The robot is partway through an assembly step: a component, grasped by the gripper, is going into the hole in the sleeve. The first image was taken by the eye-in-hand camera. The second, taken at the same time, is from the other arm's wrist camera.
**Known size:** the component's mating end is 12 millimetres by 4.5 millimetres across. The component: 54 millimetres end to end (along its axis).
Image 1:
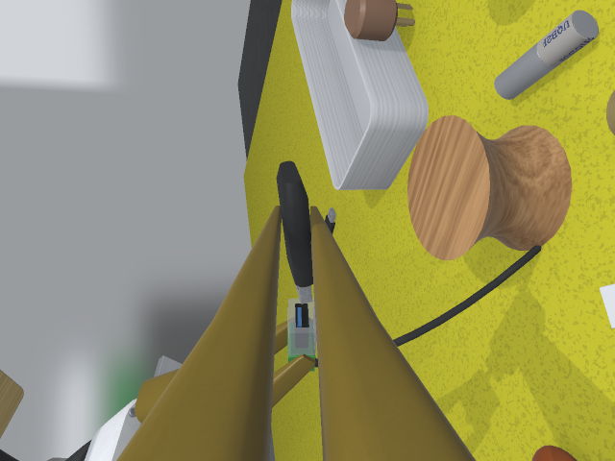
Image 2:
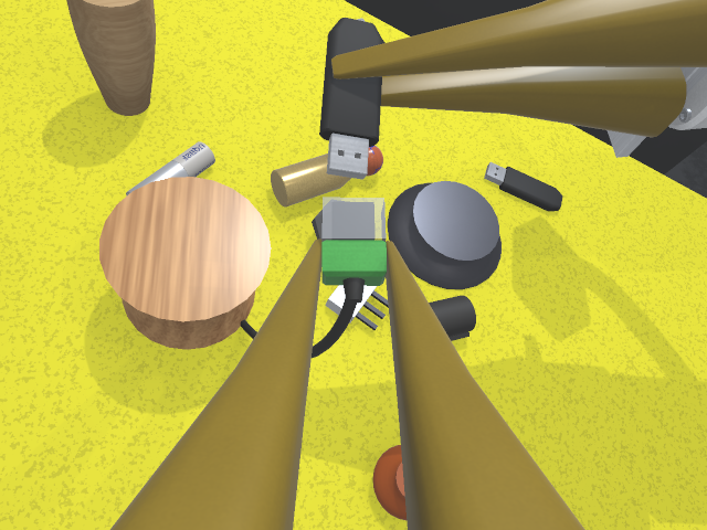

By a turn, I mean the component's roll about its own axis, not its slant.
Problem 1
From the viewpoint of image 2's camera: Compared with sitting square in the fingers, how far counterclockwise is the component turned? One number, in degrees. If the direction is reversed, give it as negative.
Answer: -13
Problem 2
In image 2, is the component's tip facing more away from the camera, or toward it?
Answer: Toward
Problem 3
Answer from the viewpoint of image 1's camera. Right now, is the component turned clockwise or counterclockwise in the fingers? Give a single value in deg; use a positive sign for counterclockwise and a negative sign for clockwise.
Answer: 13
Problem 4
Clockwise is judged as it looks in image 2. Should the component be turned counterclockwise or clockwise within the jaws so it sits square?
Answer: Counterclockwise
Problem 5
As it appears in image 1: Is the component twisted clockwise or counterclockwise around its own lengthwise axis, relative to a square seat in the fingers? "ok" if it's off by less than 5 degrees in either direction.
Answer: Counterclockwise
